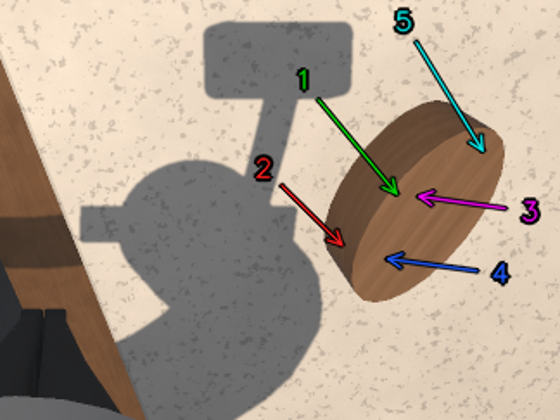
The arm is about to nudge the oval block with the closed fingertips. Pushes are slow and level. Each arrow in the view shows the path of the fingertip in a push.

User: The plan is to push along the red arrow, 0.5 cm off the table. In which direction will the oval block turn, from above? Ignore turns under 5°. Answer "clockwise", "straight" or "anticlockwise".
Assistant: anticlockwise
